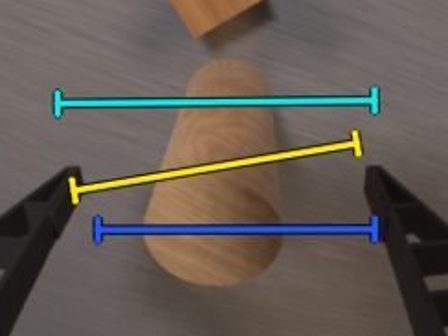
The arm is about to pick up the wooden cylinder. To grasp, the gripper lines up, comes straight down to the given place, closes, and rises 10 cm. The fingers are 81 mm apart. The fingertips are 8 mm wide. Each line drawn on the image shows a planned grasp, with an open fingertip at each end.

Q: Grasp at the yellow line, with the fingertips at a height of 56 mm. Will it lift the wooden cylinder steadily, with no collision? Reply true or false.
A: true
